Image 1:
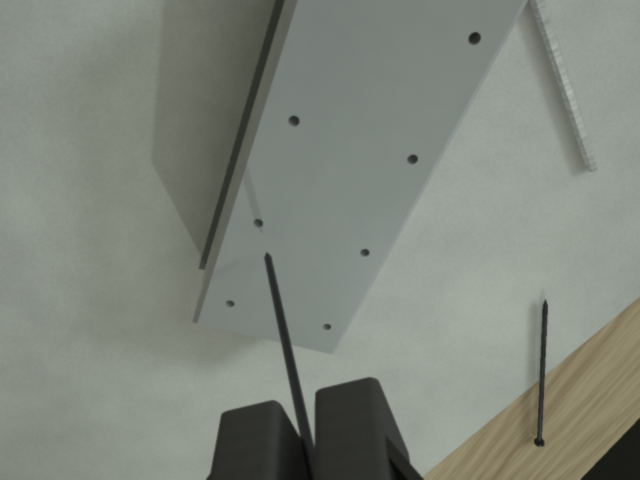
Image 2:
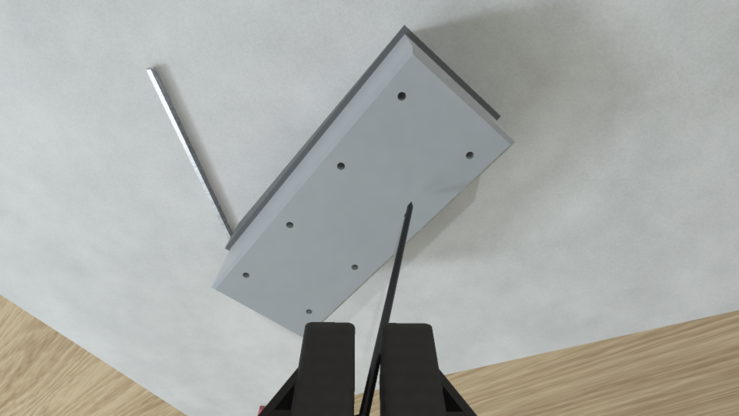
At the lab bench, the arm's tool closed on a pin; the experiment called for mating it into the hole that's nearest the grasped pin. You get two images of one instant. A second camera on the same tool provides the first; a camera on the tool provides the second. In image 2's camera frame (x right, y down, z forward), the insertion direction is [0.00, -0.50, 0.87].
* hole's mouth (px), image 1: (258, 223)
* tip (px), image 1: (266, 252)
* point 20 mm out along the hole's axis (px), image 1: (251, 274)
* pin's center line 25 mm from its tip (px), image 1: (279, 310)
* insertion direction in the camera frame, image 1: [-0.02, -0.59, 0.81]
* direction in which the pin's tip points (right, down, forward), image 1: [-0.19, -0.47, 0.86]
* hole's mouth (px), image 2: (407, 215)
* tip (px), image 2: (411, 202)
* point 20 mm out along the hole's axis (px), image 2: (413, 250)
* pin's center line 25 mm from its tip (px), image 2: (400, 250)
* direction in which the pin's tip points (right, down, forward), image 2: [0.20, -0.54, 0.81]
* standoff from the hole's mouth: 0.30 cm
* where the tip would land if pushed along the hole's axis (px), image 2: (410, 197)
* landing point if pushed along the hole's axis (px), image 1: (267, 245)
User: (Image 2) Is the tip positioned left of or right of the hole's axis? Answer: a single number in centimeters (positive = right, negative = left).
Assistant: 0.20
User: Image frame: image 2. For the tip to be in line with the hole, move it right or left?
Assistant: left
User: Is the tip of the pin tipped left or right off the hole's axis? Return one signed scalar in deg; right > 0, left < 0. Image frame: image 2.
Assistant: 12
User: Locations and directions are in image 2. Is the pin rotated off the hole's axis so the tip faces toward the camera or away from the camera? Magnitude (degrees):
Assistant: toward, 1 degree
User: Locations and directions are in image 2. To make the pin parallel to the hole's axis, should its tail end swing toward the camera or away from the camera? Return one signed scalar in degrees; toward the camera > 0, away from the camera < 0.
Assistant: 1
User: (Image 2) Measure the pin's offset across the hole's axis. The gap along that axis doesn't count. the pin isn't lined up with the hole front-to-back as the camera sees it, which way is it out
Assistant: forward, toward the camera
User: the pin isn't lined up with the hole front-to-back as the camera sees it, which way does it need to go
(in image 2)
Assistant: back, away from the camera
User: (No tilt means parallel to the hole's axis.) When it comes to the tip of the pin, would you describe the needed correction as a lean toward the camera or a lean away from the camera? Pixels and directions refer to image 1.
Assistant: Toward
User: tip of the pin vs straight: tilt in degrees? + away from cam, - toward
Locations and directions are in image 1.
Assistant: +9°
